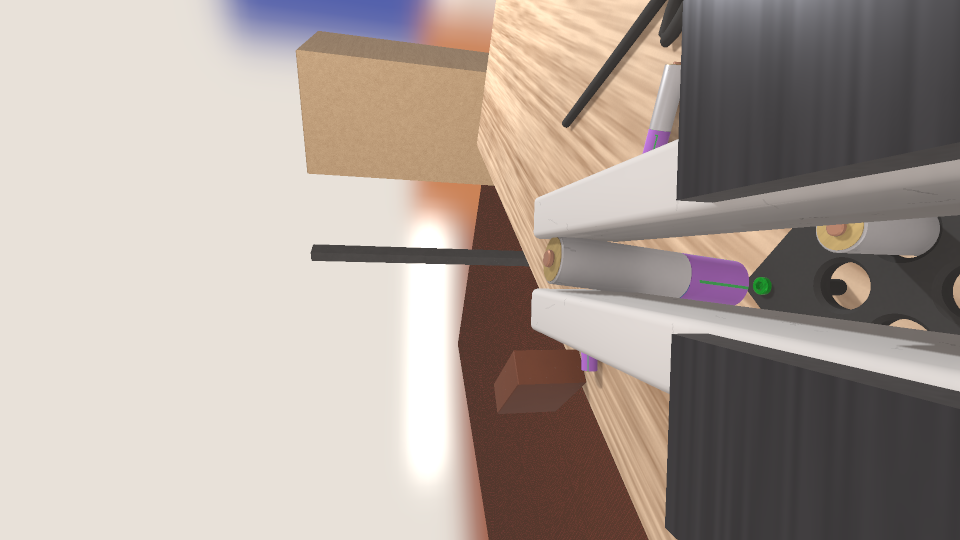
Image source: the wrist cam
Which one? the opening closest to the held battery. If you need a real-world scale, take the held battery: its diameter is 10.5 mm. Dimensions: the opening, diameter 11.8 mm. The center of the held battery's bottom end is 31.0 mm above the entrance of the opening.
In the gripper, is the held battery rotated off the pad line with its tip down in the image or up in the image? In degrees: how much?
down, 6°
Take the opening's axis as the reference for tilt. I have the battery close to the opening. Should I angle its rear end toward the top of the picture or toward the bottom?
Bottom
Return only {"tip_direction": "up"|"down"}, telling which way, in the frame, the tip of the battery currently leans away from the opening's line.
{"tip_direction": "down"}
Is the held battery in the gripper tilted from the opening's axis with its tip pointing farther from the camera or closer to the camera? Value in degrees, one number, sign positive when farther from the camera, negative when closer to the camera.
0
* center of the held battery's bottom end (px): (731, 283)
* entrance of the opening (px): (840, 285)
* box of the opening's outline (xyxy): [817, 261, 866, 309]
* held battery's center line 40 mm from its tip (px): (569, 261)
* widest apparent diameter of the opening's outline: 50 px
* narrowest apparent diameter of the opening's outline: 48 px
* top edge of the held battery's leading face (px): (733, 261)
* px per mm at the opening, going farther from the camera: 4.2
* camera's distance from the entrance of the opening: 13.7 cm
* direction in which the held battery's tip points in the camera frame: [0.97, 0.12, 0.20]
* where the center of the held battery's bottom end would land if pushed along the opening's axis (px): (840, 285)
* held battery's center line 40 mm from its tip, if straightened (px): (568, 280)
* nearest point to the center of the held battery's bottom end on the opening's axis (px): (731, 283)
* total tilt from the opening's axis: 6°
